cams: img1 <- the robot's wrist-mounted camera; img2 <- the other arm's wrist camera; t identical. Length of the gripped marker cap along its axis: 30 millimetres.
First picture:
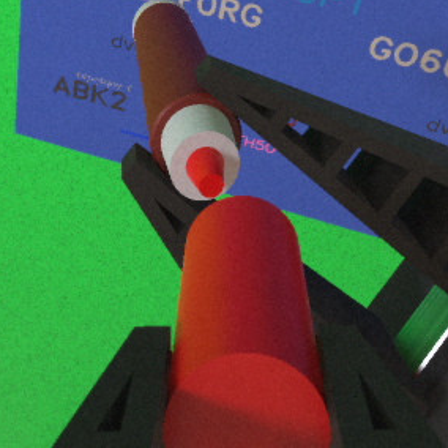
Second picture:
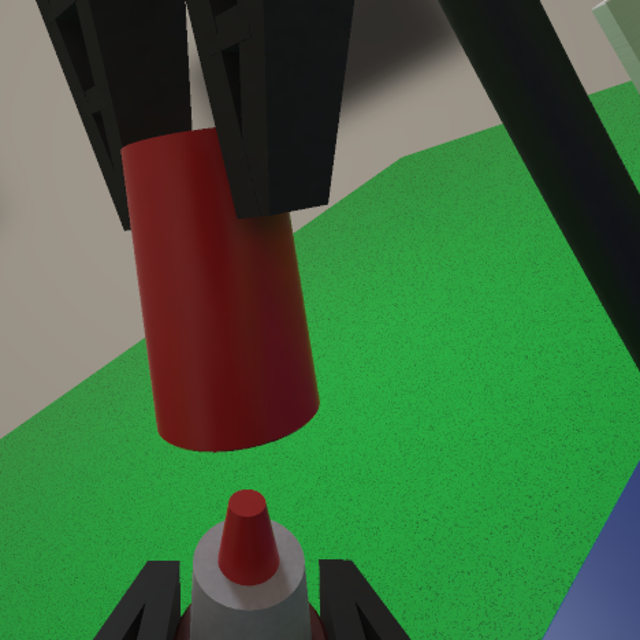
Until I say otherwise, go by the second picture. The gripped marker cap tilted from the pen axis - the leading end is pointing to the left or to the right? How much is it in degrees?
right, 7°
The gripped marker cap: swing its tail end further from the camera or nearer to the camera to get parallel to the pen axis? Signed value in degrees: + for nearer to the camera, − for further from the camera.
9
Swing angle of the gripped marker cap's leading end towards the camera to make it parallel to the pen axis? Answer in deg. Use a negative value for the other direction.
-9
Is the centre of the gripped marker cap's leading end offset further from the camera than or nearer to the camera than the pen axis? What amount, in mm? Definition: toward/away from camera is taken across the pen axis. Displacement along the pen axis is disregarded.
nearer, 4.0 mm
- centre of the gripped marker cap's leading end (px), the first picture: (242, 250)
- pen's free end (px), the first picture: (211, 186)
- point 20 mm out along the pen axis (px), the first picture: (234, 260)
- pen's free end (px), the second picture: (247, 502)
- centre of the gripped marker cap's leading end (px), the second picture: (238, 413)
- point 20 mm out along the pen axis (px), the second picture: (242, 338)
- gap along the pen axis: 13.4 mm
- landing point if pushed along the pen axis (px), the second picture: (241, 529)
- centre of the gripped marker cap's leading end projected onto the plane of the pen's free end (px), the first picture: (225, 201)
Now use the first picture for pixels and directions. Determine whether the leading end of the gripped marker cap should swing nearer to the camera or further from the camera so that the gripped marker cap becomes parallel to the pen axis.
nearer
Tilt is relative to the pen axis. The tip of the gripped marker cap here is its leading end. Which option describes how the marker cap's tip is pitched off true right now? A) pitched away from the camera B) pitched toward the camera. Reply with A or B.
A
